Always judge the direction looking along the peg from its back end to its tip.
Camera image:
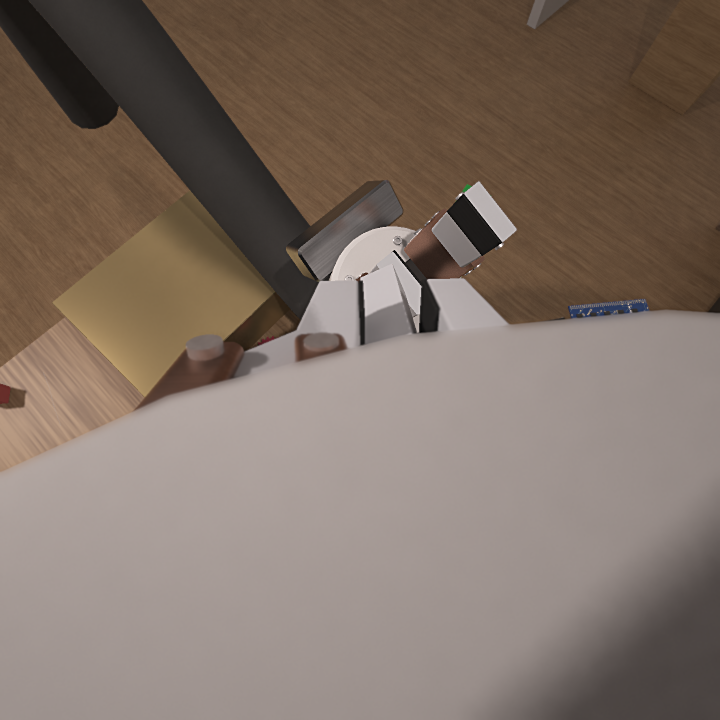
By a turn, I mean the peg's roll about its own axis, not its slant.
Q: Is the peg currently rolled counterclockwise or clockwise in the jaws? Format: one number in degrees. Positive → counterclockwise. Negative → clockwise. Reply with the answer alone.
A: 24
